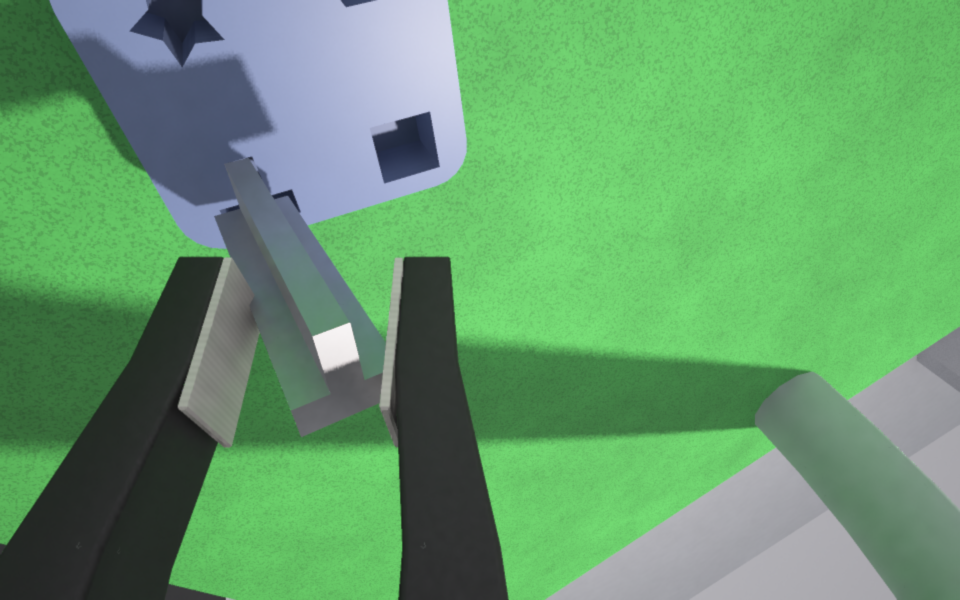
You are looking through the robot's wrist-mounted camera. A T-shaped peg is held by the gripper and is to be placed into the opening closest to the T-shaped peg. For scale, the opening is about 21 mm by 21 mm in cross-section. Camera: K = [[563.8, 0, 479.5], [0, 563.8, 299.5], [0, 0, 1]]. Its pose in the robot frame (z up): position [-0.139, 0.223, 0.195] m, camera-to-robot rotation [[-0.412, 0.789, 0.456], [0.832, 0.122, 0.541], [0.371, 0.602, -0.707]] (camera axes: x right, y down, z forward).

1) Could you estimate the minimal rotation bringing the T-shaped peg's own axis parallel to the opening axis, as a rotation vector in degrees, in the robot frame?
[5, 7, 0]
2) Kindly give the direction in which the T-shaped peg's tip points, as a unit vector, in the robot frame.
[0.12, -0.09, -0.99]
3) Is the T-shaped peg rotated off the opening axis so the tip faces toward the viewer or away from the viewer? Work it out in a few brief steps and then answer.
If it were straight, the T-shaped peg would be seen about 28° from end-on
It's seen about 24° from end-on
Its rear end leans 28 - 24 = 4° toward the viewer, so its tip points away from the viewer
Final answer: Away
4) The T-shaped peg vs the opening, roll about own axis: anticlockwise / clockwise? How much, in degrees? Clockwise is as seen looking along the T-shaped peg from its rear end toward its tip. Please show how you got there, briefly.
Across its tip, its midline runs from (209, 205) to (284, 185)
Matched to the opening, that would run from (211, 208) to (283, 182)
So it's rolled about 5° clockwise
Final answer: 5° clockwise
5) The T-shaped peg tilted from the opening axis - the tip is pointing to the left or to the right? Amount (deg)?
7° left
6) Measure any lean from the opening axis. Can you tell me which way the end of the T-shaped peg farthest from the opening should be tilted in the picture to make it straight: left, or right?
Left
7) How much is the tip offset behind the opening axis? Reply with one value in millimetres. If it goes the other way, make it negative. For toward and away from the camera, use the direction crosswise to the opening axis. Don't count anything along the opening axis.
-5.4
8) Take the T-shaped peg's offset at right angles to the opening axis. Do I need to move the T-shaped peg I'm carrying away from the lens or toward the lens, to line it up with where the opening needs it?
I need to move it away from the lens.
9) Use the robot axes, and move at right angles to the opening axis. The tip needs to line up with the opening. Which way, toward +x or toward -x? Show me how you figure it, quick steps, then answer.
Move to the right ≈ 1.4 mm, along [-0.35, 0.94, 0.00]
Move away from the viewer ≈ 5.4 mm, along [0.94, 0.35, 0.00]
x: 1.4 × -0.35 + 5.4 × 0.94 = 4.6 mm
Final answer: +x
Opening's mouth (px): (253, 192)
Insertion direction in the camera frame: [-0.37, -0.60, 0.71]
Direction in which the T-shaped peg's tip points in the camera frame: [-0.49, -0.51, 0.71]
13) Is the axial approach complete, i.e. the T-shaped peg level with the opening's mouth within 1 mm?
No
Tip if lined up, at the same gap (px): (256, 212)
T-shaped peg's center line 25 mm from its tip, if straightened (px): (256, 245)
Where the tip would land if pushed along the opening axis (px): (244, 175)
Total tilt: 9°
